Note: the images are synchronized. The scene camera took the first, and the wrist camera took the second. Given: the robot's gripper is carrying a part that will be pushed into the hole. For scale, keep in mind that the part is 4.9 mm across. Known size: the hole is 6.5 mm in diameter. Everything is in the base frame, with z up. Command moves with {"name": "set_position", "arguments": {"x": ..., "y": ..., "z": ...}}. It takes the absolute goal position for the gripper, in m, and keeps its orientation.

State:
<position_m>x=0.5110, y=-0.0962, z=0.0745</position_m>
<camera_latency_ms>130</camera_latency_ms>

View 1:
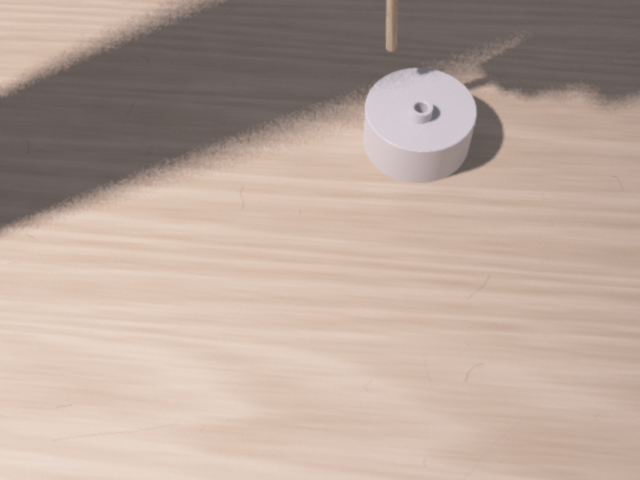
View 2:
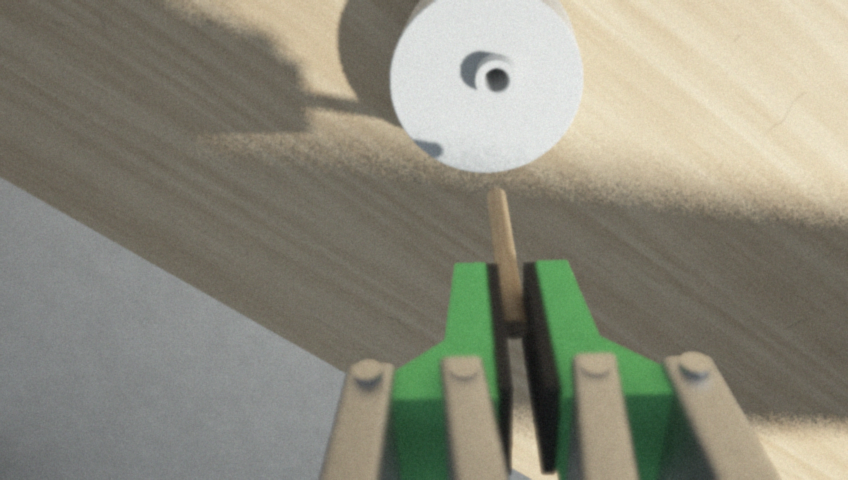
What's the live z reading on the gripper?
0.0745
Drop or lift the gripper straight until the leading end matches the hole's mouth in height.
{"name": "set_position", "arguments": {"x": 0.5110, "y": -0.0962, "z": 0.0573}}
